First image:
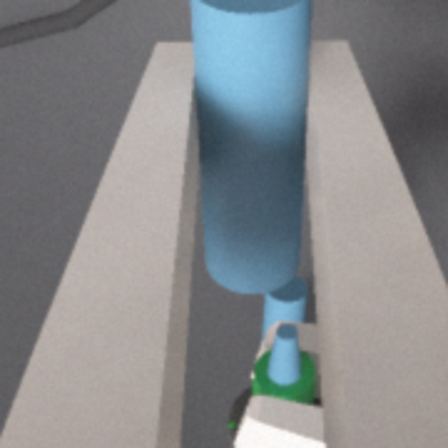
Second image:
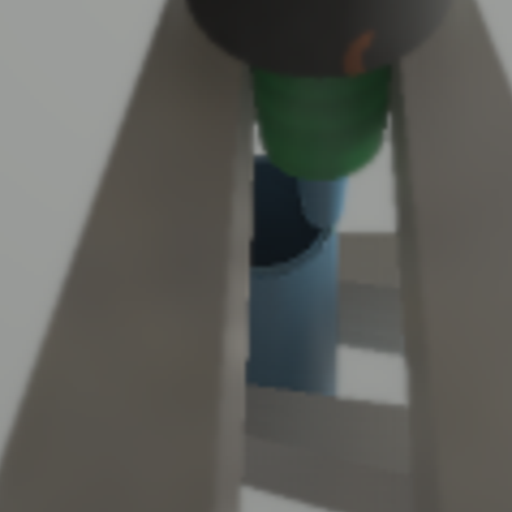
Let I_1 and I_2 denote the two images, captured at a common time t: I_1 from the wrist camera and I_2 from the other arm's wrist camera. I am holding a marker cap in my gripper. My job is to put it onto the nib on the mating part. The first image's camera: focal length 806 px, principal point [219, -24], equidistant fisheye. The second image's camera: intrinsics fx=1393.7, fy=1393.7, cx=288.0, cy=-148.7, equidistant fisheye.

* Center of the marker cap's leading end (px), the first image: [252, 259]
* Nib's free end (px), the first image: [287, 331]
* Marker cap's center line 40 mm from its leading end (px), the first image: [251, 33]
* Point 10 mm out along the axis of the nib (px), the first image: [289, 291]
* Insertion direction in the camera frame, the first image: [0.03, 0.87, 0.49]
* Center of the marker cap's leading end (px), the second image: [261, 212]
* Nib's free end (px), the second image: [323, 211]
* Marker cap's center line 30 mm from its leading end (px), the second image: [273, 366]
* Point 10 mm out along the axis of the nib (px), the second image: [324, 274]
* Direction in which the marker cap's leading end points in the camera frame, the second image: [-0.03, -0.76, -0.65]
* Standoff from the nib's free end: 9.4 mm
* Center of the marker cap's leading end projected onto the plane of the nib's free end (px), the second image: [256, 151]
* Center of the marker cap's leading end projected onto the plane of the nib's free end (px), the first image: [252, 297]
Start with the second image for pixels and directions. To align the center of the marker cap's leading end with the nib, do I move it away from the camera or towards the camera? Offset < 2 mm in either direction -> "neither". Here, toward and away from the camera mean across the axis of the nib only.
Towards
